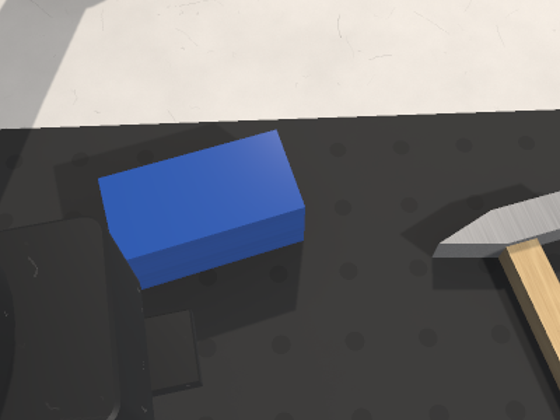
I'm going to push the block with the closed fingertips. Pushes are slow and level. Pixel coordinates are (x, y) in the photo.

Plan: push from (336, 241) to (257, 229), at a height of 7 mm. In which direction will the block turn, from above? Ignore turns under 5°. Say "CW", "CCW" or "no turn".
no turn

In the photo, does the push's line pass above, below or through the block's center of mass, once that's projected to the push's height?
Through it

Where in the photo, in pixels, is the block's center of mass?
(205, 210)

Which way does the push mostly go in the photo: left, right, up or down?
left
